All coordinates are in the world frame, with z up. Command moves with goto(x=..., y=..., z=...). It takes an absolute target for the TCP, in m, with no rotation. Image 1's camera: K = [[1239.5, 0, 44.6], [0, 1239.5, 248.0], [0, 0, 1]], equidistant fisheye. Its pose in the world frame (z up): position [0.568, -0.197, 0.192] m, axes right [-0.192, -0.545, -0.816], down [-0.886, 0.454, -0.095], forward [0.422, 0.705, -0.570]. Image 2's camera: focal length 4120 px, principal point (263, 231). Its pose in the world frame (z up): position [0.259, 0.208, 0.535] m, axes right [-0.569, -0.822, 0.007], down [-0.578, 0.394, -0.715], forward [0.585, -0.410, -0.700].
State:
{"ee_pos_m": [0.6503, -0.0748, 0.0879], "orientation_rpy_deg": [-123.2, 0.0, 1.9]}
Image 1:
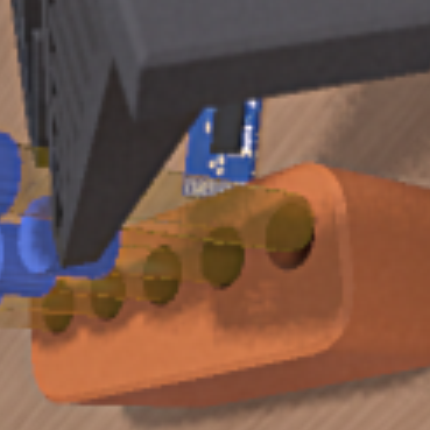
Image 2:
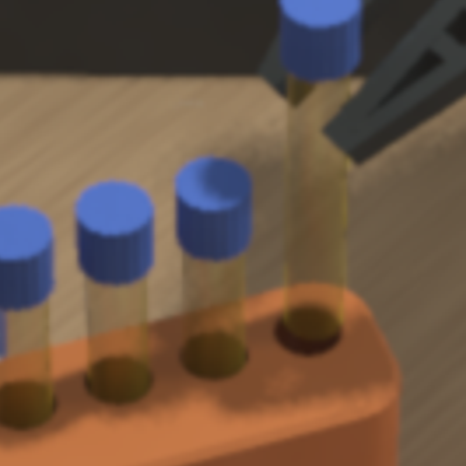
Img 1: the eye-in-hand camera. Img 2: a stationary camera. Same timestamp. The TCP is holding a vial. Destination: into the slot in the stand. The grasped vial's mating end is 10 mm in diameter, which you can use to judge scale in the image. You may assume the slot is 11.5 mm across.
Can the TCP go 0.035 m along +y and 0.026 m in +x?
goto(x=0.6763, y=-0.0398, z=0.0879)
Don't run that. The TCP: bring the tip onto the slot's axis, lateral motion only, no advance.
goto(x=0.6489, y=-0.0726, z=0.0879)
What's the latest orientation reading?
[-123.2, 0.0, 1.9]
